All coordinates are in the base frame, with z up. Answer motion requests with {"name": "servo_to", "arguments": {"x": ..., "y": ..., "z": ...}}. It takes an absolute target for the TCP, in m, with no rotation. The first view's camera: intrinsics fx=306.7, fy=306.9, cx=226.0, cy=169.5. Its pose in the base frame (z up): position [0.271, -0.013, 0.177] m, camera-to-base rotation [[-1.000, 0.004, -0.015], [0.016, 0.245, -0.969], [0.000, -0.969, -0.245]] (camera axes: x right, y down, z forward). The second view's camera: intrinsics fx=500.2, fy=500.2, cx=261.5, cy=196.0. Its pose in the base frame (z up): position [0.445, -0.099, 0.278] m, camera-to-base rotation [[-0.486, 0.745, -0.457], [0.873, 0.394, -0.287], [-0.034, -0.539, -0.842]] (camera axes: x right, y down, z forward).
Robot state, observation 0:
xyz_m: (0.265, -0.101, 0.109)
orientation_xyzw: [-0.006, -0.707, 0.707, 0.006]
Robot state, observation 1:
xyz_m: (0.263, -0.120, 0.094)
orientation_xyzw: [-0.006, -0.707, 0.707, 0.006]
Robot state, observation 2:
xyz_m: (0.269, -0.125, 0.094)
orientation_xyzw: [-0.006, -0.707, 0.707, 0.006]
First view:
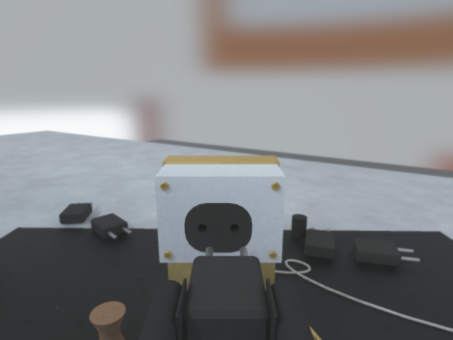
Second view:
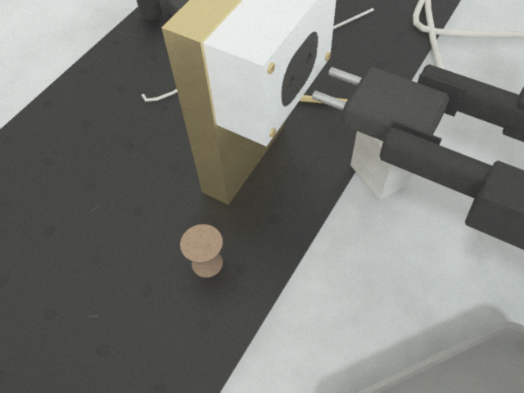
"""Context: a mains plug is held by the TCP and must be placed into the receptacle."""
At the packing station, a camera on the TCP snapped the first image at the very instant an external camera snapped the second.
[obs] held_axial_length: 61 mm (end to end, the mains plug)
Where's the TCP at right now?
(0.269, -0.125, 0.094)
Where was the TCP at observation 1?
(0.263, -0.120, 0.094)
